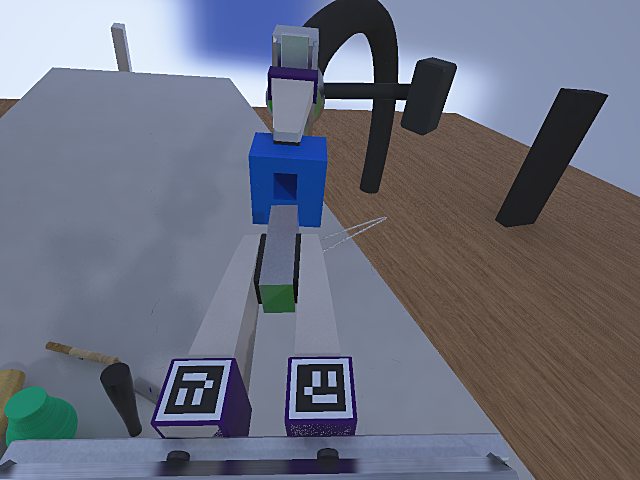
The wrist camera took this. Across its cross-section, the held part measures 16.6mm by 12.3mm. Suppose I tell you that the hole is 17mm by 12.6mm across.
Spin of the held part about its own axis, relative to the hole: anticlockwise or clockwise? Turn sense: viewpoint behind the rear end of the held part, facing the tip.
Anticlockwise

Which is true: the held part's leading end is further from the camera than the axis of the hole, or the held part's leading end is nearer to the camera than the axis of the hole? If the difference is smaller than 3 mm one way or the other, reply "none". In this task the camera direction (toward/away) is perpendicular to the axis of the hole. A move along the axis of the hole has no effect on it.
none

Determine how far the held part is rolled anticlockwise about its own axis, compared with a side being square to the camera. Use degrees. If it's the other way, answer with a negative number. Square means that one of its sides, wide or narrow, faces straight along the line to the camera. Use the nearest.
8.5

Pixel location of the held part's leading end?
[285, 219]

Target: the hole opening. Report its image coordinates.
[285, 187]

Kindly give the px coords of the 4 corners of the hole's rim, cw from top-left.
[273, 172], [297, 174], [296, 200], [273, 199]

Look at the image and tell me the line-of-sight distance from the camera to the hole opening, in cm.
18.9 cm

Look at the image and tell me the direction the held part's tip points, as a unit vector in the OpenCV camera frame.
[-0.01, -0.67, 0.75]

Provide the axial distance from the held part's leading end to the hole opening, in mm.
28.9 mm

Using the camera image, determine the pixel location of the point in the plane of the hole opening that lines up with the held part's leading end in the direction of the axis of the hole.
[289, 186]
